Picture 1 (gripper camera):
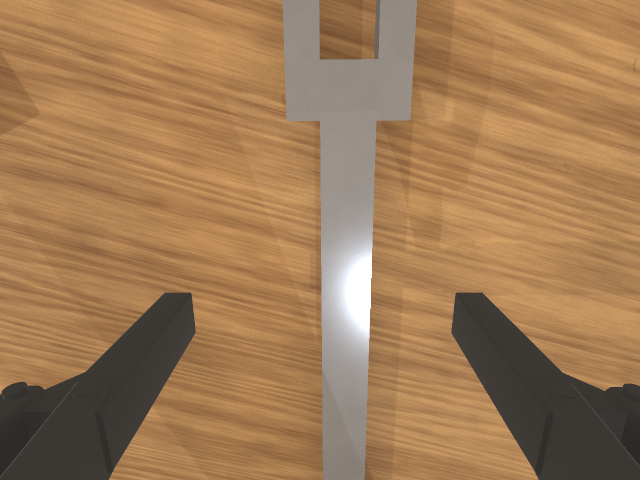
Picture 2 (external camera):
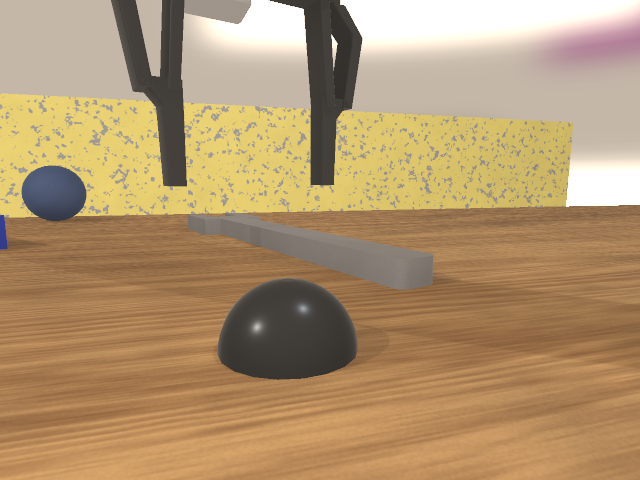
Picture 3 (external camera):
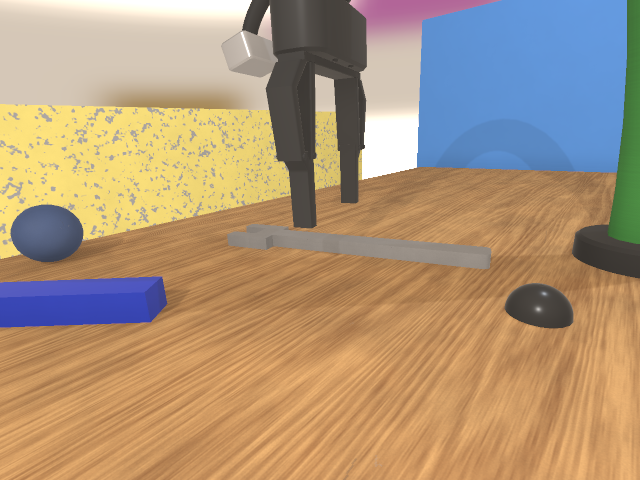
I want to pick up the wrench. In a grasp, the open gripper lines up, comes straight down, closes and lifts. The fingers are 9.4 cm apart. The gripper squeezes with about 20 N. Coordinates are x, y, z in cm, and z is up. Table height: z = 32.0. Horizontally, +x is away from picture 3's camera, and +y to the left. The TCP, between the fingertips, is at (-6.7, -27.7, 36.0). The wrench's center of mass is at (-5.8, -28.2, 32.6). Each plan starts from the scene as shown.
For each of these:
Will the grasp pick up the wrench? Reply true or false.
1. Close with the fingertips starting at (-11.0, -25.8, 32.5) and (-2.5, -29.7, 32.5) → true
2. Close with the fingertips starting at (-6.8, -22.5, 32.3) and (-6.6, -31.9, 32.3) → false
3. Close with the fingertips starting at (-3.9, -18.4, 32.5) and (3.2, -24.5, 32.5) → false
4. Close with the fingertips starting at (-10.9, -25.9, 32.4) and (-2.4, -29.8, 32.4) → true
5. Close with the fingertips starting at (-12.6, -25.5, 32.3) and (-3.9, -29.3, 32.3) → true
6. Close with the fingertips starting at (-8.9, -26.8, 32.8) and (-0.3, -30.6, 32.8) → true
